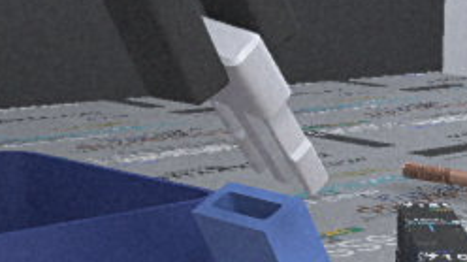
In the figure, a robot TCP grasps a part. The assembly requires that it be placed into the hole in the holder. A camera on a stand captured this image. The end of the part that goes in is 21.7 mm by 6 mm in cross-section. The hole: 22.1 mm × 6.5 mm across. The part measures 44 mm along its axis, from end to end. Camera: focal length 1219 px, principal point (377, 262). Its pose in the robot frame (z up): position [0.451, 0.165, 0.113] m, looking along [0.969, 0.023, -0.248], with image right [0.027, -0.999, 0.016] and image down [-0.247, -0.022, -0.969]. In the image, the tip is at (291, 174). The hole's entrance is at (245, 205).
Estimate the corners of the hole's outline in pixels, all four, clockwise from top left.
(209, 205), (227, 190), (284, 204), (265, 220)

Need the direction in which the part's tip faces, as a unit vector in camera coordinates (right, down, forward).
[0.34, 0.58, 0.74]

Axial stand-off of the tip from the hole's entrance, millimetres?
10 mm

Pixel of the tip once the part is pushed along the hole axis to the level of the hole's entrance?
(307, 211)

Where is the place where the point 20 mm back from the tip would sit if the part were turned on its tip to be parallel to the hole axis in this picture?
(258, 99)

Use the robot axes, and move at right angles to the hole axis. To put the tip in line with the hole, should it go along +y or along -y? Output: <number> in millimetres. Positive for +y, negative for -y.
16

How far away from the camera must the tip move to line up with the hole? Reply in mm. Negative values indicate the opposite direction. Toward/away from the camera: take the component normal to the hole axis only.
16

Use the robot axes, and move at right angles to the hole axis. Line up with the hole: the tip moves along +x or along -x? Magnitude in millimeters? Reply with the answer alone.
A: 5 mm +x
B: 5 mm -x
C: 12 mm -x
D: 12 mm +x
D

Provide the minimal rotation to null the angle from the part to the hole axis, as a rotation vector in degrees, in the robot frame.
[3, 16, -5]

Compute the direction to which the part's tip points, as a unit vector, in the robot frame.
[0.58, -0.33, -0.74]

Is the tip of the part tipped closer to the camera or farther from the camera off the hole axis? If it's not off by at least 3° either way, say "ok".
farther

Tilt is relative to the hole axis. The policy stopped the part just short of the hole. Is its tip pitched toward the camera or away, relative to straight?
Its tip is pitched away from the camera.

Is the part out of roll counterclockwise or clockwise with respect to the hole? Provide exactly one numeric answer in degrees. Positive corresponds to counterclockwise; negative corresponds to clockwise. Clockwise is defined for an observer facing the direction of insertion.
-2
